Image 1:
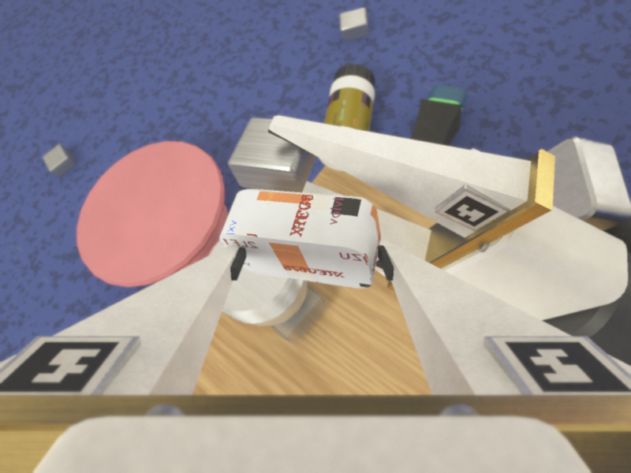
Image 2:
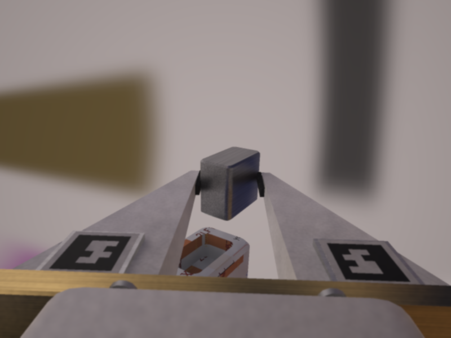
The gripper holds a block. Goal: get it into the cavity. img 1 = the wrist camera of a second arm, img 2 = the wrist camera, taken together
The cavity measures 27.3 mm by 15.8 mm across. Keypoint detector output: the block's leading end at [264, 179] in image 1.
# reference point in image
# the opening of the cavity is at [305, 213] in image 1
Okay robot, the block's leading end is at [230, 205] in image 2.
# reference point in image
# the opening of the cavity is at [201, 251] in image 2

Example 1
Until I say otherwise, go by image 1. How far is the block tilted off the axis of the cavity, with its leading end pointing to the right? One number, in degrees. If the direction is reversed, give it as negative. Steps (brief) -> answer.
Leading end at [264, 179]
10 mm back along its center line: [274, 158]
If it were straight, that would be at [272, 158]
The difference has a component of 1.6 px to the right
At about 2.74 px/mm, that's 1.6 / 2.74 = 0.6 mm
Its rear end leans asin(0.6 / 10) = 3° that way, so its leading end points to the left
Answer: -3
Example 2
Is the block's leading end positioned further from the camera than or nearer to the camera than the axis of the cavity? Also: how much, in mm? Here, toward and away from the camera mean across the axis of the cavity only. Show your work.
Image 1: leading end at [264, 179], cavity at [305, 213]
Image 2: leading end at [230, 205], cavity at [201, 251]
Let g be the gap along the axis, d the offset away from image 1's camera, and s the offset to the right in image 1
s ≈ -16.8 mm
In image 1 it looks 7.4 mm out along the axis: 0.86 g - 0.51 d - 0.04 s = 7.4
In image 2 it looks 12.1 mm across the axis (right is positive): 0.98 d - 0.17 s = 12.1
Solving: g = 13.4 mm, d = 9.4 mm
Answer: 9.4 mm further
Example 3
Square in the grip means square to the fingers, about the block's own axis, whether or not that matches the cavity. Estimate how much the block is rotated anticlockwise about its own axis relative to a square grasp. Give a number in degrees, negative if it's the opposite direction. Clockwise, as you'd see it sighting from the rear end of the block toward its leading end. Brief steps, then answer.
Across its leading end, its midline runs from [234, 175] to [296, 183]
Square in the fingers, that would run from [232, 164] to [296, 193]
So it's rolled about 31° clockwise
Answer: -31
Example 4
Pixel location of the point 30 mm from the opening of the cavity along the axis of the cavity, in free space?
[326, 144]
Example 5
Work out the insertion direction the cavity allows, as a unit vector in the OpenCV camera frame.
[-0.24, 0.86, -0.45]
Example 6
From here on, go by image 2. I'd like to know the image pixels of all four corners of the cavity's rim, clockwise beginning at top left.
[162, 260], [205, 232], [236, 243], [195, 275]
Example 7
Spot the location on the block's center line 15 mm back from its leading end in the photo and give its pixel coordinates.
[231, 173]
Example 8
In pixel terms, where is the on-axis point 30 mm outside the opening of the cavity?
[202, 179]
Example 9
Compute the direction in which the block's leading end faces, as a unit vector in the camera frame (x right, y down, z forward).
[-0.02, 0.94, 0.34]
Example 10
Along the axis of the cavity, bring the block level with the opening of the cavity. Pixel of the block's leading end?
[228, 233]
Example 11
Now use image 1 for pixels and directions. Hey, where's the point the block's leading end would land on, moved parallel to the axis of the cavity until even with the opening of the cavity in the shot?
[253, 210]
